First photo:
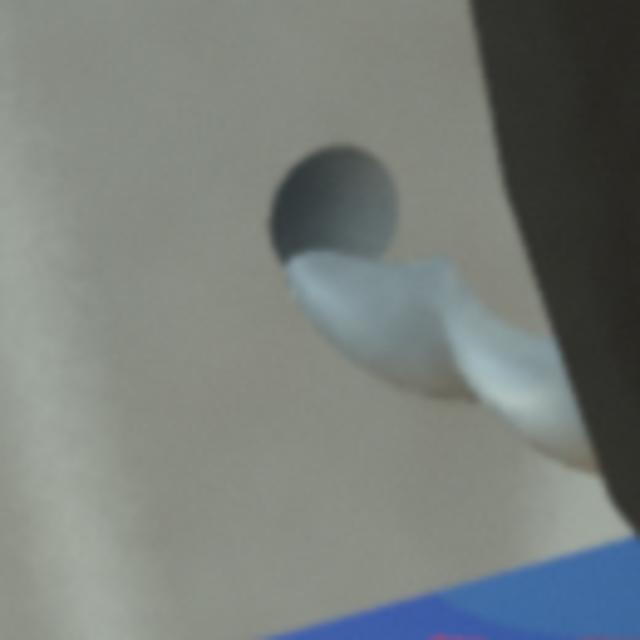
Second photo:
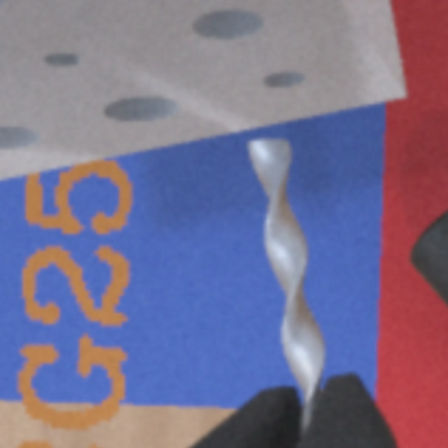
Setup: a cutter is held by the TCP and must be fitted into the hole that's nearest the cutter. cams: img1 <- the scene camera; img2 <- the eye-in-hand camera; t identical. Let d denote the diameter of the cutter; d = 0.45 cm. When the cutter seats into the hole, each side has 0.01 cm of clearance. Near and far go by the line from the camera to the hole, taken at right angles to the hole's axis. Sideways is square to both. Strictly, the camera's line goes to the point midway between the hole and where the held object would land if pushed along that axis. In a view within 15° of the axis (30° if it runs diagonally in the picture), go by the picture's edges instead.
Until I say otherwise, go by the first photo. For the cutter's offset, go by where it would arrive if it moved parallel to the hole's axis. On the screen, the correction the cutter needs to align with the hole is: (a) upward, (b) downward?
(a) upward

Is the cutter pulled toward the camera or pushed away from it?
pulled

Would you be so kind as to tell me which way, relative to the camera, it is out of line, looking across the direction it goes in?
Toward the camera

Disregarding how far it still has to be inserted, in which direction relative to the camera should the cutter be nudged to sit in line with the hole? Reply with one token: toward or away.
away
